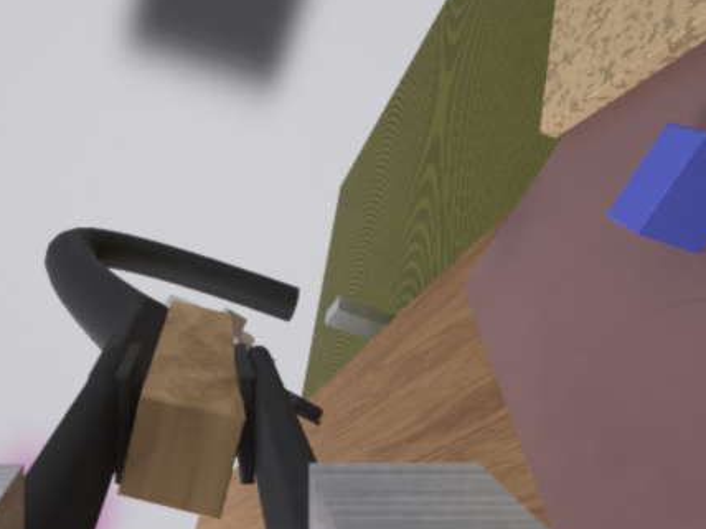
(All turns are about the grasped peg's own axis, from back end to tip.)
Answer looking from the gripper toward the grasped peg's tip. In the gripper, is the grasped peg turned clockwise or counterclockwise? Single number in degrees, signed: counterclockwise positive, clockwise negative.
-14
